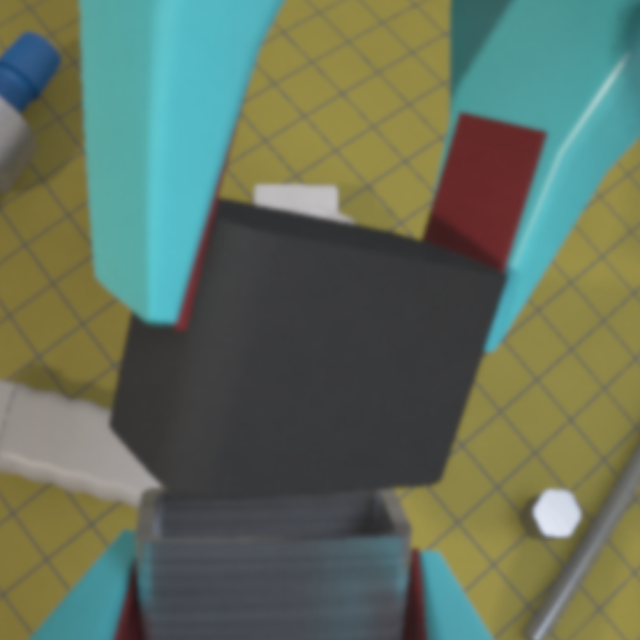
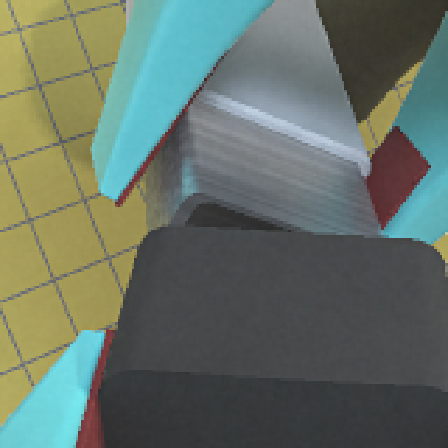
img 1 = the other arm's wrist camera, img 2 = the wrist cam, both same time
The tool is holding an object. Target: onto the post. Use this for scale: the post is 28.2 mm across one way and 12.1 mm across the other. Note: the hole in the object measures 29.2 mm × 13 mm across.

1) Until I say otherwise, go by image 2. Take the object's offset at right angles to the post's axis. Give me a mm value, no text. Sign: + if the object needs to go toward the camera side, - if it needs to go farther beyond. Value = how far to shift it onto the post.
-3

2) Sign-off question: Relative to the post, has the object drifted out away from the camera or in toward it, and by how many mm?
In toward the camera, 3 mm

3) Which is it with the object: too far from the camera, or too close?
Too close to the camera, 3 mm.

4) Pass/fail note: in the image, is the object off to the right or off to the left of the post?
Off to the right

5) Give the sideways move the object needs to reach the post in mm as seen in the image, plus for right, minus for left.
-1 mm

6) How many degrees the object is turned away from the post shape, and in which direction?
28° counterclockwise

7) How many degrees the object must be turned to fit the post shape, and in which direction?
28° clockwise

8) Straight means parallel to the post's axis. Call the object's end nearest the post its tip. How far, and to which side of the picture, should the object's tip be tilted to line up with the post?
11° to the left

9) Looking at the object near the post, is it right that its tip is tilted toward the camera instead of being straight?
No

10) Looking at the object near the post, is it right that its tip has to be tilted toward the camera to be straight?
Yes

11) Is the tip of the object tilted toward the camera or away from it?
away
